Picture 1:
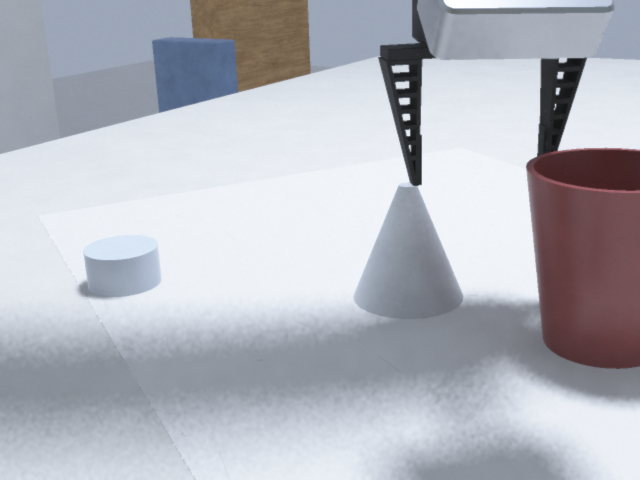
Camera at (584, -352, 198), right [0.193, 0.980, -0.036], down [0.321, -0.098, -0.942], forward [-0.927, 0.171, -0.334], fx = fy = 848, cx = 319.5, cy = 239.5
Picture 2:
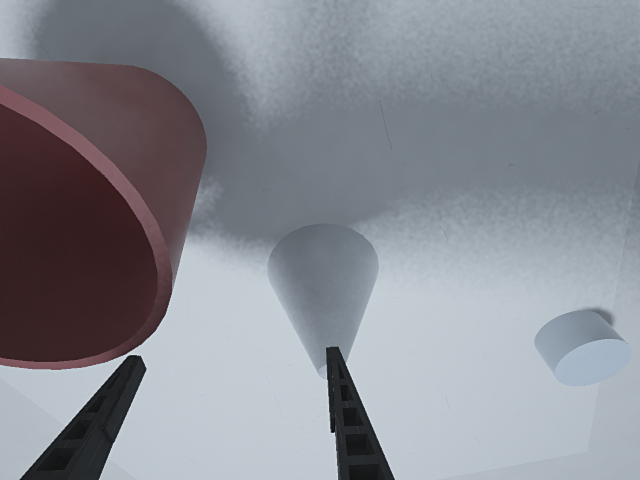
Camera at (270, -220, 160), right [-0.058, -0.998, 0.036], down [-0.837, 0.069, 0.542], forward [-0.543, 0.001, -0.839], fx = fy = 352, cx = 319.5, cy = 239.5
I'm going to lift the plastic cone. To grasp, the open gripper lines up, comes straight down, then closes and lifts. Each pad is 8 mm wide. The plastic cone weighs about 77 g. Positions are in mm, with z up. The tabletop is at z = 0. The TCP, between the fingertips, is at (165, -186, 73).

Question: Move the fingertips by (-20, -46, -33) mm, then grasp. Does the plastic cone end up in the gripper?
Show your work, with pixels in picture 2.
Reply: Open fingertips: (279, 324) and (419, 318)
Their height above the table: 40 mm
Way in: clear.
The fingers overlap it by 27 mm from their tips.
Width at the pads: 31 mm
Once gripped, the pads press on it about 20° from head-on.
Weight: about 77 g
Center of mass: (324, 294), 1 mm horizontally from the middle of where it's gripped
The pads can hold that.
Answer: Yes.
